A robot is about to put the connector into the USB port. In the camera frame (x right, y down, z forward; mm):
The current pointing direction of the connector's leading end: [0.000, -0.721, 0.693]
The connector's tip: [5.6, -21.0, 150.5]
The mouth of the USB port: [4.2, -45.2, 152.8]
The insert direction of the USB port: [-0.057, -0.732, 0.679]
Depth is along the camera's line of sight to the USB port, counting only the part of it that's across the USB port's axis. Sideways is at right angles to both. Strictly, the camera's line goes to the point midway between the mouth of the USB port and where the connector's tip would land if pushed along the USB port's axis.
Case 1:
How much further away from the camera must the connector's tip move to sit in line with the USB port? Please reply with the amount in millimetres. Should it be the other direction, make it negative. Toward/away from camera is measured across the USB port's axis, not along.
-14.7

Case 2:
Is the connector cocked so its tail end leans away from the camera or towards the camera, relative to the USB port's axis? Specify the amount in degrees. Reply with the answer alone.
1 degree towards

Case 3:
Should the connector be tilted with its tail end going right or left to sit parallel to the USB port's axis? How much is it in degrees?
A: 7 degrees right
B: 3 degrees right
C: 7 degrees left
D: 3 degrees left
B
